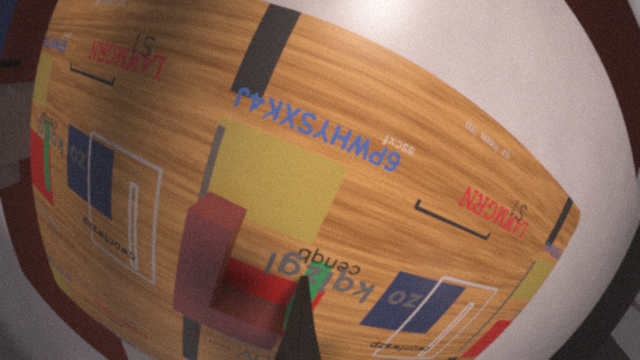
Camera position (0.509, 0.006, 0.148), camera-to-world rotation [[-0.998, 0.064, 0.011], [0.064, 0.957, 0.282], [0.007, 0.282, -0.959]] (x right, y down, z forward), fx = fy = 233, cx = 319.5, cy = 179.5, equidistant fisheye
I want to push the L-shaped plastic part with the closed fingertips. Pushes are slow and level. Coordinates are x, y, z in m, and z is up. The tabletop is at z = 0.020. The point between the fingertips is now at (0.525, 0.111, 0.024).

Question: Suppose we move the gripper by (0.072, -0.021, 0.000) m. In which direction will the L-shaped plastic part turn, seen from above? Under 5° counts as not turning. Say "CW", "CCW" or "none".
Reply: CCW

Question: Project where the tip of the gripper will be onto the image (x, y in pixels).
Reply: (201, 252)

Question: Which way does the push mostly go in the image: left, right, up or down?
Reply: left

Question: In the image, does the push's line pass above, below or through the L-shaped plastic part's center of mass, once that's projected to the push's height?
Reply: Above it

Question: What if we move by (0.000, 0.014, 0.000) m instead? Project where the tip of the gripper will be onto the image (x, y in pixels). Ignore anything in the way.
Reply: (306, 292)

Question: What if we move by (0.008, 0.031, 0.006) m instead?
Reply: (298, 313)
